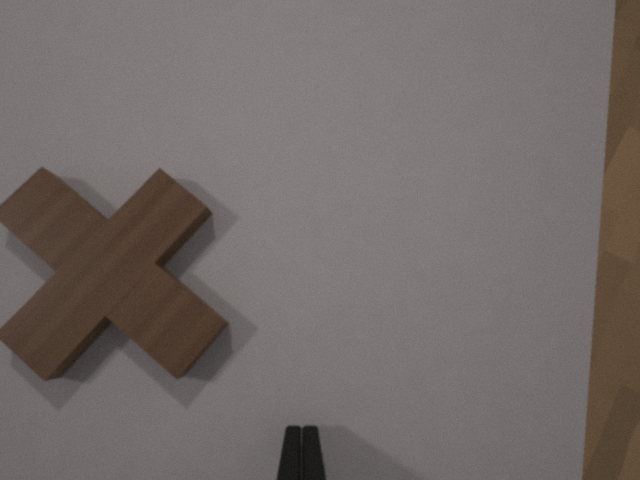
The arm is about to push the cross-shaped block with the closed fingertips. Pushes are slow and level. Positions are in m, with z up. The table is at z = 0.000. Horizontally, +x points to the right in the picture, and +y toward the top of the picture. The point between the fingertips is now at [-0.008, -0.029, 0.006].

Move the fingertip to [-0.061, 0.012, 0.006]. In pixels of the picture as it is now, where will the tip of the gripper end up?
[171, 327]

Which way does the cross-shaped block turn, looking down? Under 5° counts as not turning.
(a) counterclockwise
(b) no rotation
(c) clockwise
b
